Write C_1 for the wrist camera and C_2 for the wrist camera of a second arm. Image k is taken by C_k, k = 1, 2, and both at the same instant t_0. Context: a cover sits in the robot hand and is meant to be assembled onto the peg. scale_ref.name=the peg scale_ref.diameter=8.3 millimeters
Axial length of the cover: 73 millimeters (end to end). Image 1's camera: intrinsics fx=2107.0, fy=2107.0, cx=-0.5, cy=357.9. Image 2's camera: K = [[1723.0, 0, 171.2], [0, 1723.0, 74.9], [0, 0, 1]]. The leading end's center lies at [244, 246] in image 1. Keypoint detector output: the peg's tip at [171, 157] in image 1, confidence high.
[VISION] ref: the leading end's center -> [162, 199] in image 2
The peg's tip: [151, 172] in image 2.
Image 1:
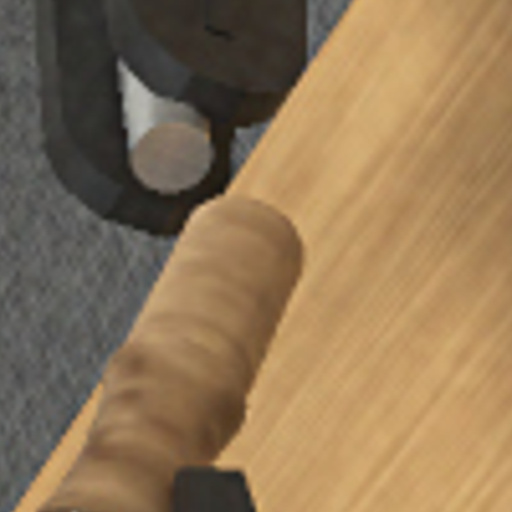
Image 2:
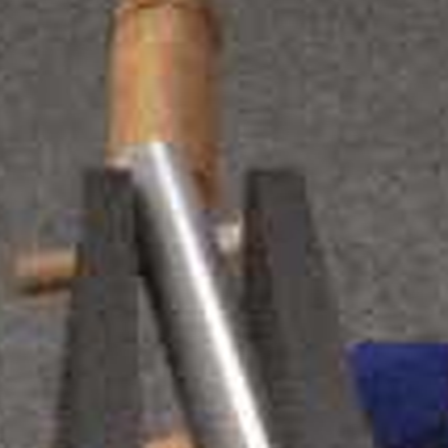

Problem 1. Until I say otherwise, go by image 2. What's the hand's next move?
Tilt the cover's back end 15.4 degrees to the left and 15.7 degrees further from the camera, pivoting on its leading end. Move the cover 9 mm nearer to the camera. Then guide it straight on.
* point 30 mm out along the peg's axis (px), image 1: [200, 332]
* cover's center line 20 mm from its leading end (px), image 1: [188, 365]
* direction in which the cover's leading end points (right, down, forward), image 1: [0.35, -0.60, 0.72]
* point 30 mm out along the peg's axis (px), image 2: [107, 37]
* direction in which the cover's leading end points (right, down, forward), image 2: [-0.01, 0.76, -0.65]
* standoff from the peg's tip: 7 mm
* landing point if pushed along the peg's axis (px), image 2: [174, 238]
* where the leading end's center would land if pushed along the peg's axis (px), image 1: [236, 206]
